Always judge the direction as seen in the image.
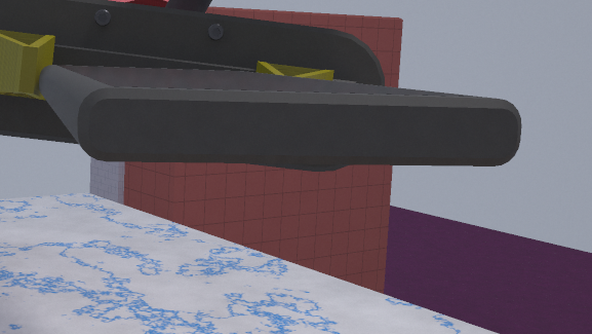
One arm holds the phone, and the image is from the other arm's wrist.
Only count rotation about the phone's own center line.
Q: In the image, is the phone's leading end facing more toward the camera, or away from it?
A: toward
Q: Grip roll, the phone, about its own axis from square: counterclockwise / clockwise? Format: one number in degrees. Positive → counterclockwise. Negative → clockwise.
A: 5.0
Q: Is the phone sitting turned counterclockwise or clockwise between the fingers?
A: counterclockwise
